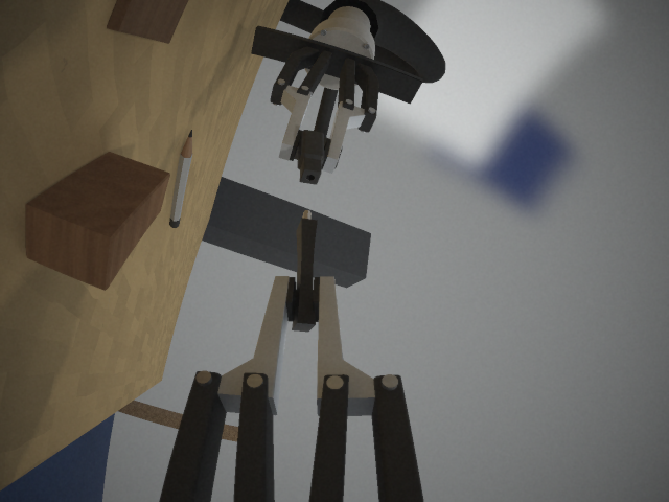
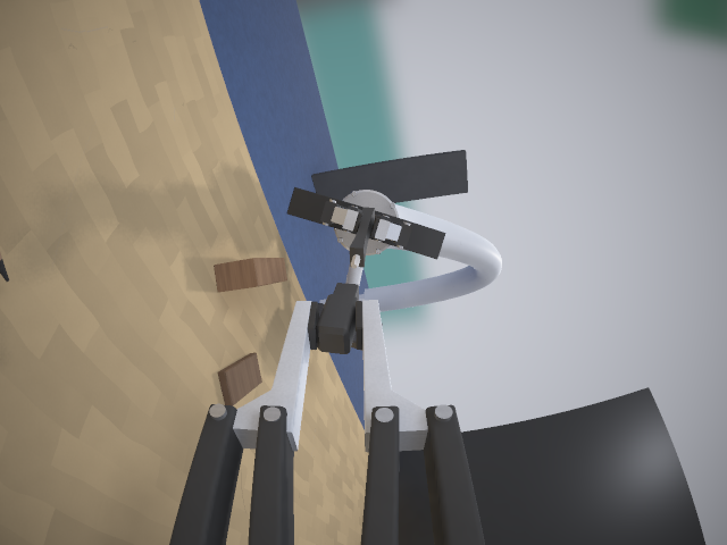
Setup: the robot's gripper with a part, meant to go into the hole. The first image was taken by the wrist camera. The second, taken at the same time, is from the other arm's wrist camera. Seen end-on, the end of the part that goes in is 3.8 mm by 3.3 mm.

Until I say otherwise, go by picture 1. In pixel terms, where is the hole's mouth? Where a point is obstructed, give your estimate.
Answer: [310, 177]

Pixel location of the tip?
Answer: [307, 211]

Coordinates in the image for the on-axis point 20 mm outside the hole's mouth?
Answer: [309, 210]

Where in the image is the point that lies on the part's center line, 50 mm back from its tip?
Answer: [303, 322]

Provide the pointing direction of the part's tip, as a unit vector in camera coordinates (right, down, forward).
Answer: [-0.01, -0.87, 0.49]

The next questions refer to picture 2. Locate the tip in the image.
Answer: [354, 266]

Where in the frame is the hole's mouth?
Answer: [348, 292]

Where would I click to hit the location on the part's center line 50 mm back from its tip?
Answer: [368, 217]

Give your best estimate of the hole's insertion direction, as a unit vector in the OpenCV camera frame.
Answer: [-0.15, 0.53, -0.83]

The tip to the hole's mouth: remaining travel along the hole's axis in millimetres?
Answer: 22 mm

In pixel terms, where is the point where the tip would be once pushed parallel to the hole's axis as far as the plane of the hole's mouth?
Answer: [344, 294]

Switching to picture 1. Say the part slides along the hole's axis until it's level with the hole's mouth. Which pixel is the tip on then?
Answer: [307, 175]

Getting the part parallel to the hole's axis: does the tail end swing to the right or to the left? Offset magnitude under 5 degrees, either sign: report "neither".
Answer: neither

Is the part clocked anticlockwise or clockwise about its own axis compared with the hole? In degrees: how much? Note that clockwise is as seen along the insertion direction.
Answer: Can't tell exactly from this view: probably between 31 degrees clockwise and 6 degrees anticlockwise. I'd look again from closer, or from another side.
